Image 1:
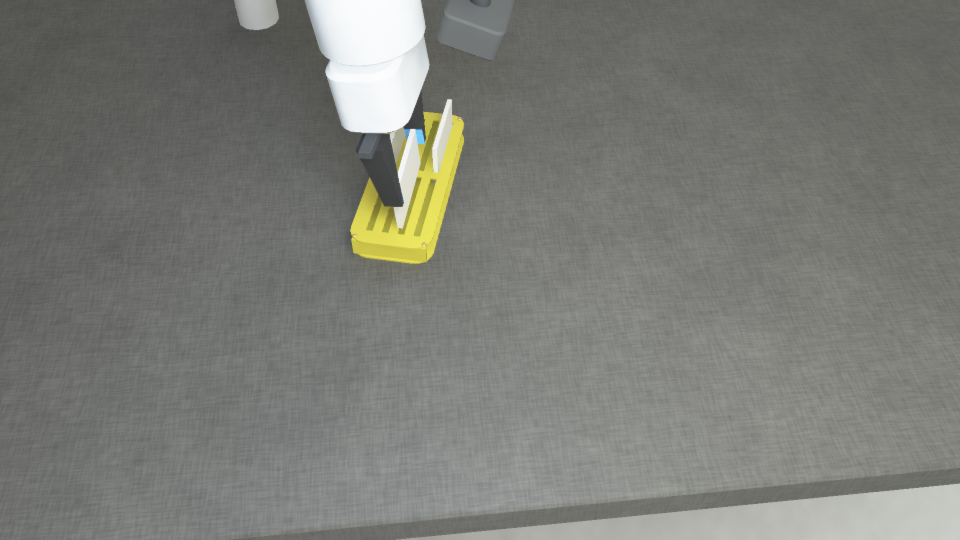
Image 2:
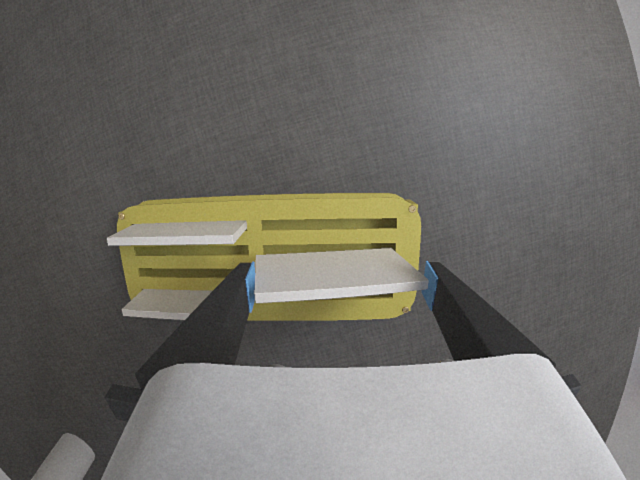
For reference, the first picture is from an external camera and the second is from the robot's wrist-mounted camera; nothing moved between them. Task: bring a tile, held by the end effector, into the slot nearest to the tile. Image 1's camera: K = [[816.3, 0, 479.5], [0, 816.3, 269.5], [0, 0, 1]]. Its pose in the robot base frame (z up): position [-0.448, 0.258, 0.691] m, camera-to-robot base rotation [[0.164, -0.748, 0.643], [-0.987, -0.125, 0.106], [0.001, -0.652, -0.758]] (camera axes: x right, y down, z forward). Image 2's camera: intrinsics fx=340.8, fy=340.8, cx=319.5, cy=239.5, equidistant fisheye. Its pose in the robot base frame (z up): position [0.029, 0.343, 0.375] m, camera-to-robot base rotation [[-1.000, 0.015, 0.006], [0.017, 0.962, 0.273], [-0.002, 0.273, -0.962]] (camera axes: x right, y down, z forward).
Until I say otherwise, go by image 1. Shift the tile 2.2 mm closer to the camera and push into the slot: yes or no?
No. Swing the tile's tail end 3 deg right and 9 deg farther from the camera, pivoting on its leading end. Then make that move, and guide it straight in.
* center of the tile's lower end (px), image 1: (409, 194)
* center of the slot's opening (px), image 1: (410, 204)
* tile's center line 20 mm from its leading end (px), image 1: (406, 180)
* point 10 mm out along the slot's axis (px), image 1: (409, 195)
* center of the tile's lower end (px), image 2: (325, 255)
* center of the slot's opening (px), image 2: (329, 249)
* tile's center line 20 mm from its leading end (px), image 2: (334, 269)
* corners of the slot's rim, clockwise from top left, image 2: (262, 244), (396, 242), (395, 253), (263, 255)
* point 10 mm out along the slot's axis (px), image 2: (330, 255)
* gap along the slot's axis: 9.2 mm
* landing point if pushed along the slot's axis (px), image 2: (325, 249)
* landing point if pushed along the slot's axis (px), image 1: (410, 202)
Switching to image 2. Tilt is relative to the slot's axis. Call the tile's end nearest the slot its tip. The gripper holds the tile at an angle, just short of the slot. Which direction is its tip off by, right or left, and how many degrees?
Left, 10 degrees
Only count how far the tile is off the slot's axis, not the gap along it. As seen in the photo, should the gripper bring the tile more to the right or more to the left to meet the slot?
It should bring it more to the right.
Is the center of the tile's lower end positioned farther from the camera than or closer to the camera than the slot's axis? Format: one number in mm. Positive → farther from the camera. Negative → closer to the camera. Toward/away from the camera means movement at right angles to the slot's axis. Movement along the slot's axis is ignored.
0.3
